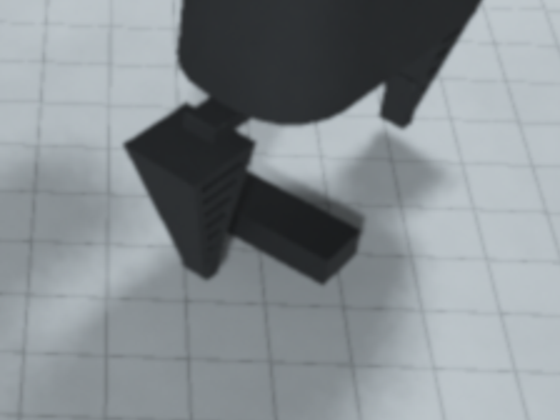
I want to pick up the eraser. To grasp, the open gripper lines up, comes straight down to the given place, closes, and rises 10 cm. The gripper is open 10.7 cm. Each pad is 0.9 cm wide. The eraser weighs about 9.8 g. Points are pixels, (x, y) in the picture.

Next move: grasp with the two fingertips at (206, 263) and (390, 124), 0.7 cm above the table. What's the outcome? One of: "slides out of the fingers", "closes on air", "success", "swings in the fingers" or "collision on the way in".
success
